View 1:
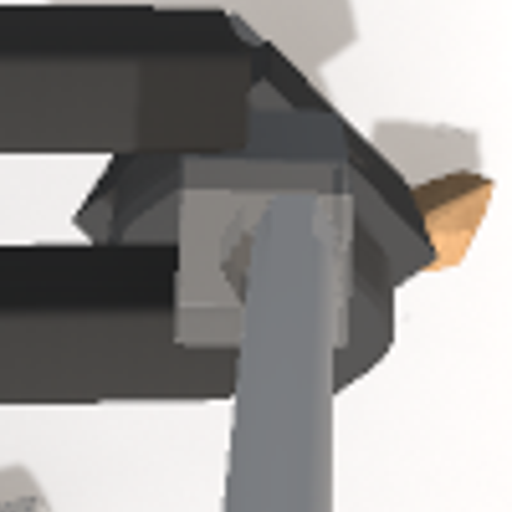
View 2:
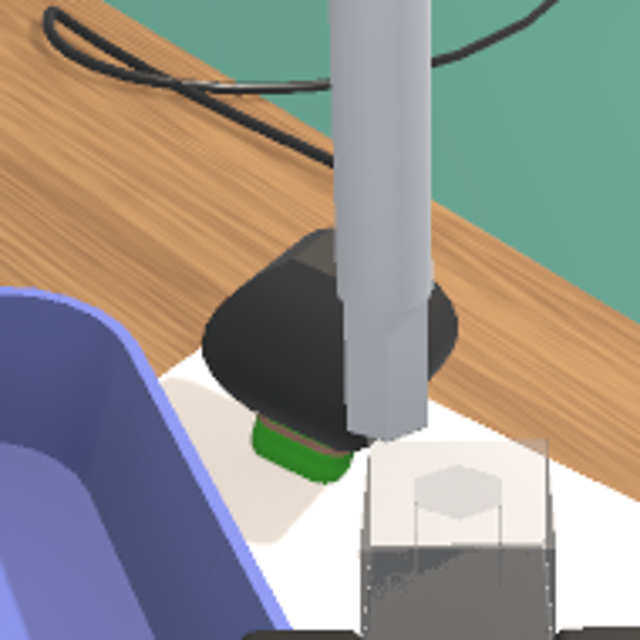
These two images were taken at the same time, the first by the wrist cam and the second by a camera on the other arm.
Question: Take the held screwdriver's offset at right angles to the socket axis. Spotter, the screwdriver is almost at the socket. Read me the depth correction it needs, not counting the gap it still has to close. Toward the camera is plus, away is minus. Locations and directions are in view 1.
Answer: -4.5 mm
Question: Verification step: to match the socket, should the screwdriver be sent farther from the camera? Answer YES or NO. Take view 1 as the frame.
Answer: YES
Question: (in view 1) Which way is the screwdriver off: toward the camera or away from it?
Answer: Toward the camera, 4.5 mm.
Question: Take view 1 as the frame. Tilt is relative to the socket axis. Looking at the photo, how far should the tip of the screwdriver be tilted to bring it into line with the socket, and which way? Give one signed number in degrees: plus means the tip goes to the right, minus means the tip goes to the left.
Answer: -3°
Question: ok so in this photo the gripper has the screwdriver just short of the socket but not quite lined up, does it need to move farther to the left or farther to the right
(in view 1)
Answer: farther to the left
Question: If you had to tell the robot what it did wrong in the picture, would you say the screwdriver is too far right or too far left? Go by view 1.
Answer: I'd say it's too far right.
